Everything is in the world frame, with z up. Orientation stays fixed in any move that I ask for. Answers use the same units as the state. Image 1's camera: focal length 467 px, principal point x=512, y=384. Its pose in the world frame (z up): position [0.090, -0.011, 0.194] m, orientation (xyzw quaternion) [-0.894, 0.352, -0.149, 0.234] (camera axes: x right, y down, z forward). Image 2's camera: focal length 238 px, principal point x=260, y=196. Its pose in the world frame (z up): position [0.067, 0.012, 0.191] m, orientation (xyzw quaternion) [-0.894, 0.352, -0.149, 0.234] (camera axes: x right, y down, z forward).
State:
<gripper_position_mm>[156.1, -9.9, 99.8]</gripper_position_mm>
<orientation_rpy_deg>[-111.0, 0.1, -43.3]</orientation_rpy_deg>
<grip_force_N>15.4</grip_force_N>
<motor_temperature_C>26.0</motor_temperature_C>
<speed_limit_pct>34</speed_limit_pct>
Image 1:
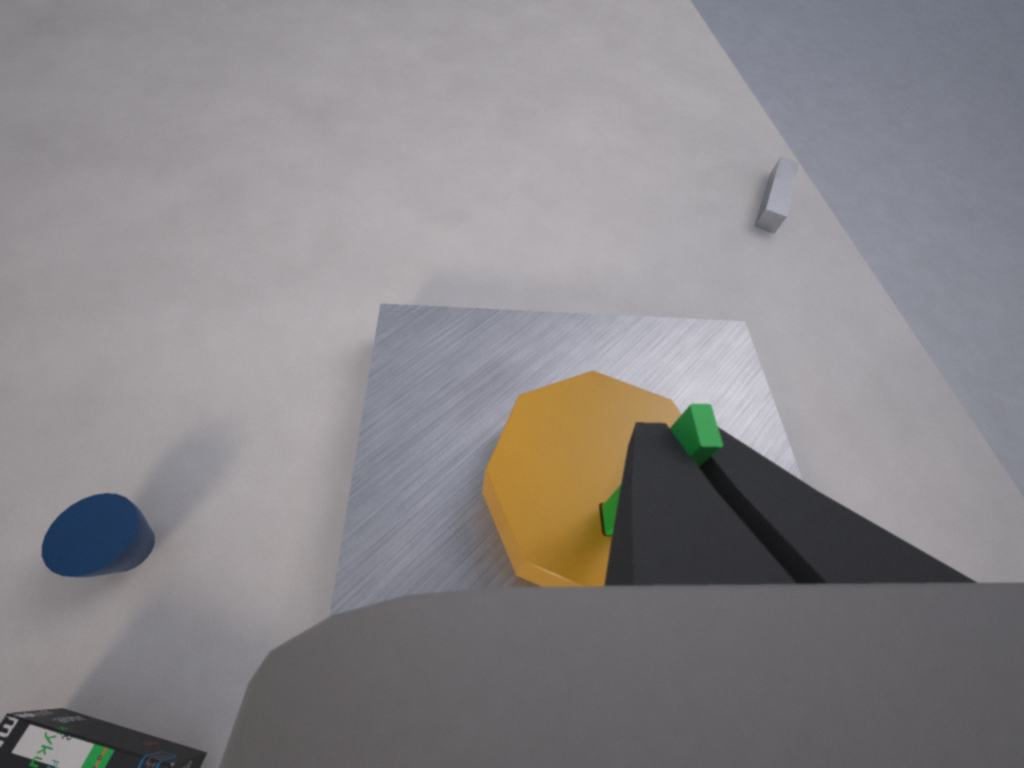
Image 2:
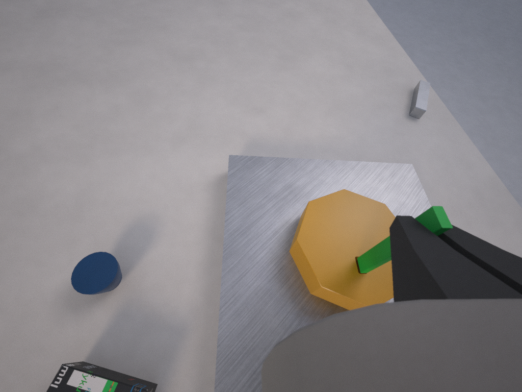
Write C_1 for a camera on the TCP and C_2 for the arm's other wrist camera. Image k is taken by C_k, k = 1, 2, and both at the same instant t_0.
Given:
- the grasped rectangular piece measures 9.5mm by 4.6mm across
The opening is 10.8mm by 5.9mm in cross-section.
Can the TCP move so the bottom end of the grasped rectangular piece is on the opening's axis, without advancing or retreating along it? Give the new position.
[156.5, -9.5, 99.8]
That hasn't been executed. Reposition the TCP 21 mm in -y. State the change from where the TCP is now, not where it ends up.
[0.0, -21.0, 0.0]
